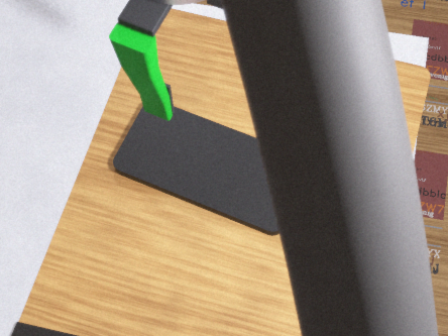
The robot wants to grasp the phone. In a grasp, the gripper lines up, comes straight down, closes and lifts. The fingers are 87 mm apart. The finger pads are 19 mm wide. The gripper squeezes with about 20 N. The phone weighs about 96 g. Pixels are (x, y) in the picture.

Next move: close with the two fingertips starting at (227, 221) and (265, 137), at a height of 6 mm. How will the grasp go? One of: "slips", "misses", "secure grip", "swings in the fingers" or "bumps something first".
secure grip
